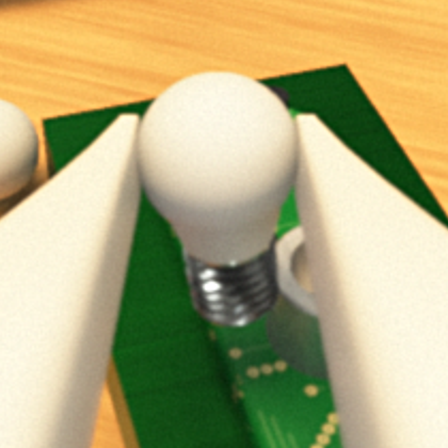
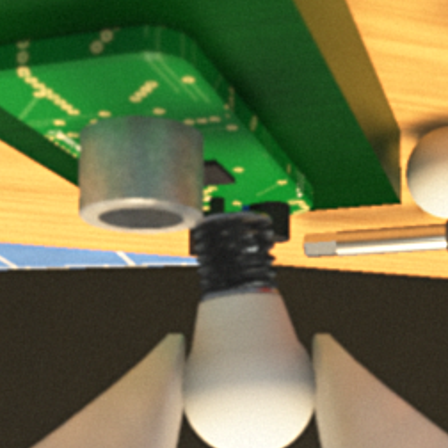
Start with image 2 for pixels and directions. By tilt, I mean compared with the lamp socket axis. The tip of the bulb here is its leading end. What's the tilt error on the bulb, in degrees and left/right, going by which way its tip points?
6° left
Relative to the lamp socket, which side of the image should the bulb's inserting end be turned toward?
Right
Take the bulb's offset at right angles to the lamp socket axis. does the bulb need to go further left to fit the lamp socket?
yes
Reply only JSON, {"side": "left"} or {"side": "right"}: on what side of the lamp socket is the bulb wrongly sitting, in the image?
{"side": "right"}
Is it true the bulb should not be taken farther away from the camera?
No
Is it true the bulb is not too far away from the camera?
Yes
